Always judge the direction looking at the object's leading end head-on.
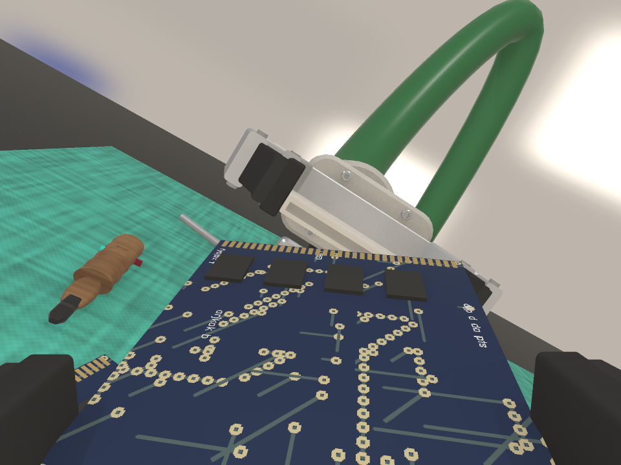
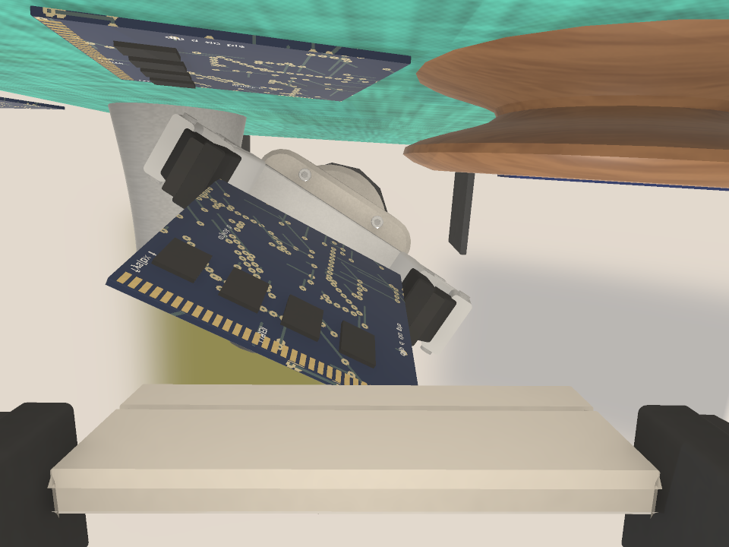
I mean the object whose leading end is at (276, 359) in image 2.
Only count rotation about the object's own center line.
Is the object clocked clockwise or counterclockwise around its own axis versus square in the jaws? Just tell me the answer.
Counterclockwise

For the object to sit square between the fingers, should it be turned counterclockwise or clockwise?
Clockwise
